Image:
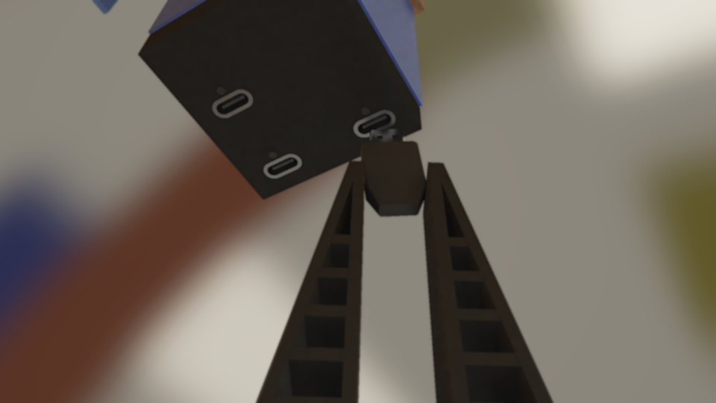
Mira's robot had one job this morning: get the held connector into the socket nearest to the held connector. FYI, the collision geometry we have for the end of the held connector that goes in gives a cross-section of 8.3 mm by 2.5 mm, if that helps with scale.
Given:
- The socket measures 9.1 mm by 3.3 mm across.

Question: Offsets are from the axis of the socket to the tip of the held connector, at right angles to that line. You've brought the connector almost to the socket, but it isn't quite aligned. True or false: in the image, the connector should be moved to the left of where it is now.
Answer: True
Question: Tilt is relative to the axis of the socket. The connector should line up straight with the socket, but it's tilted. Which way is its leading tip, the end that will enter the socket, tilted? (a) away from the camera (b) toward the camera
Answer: b
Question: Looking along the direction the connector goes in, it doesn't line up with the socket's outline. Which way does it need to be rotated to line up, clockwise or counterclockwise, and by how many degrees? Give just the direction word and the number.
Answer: counterclockwise 30
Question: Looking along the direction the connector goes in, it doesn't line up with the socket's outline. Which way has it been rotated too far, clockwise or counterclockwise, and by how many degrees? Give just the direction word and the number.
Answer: clockwise 30
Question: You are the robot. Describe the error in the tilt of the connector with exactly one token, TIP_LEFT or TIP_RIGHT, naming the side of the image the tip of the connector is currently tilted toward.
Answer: TIP_LEFT
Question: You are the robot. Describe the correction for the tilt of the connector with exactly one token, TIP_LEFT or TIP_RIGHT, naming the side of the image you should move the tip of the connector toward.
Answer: TIP_RIGHT
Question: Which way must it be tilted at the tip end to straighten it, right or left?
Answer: right
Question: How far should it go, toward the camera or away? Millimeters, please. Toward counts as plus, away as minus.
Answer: +2 mm
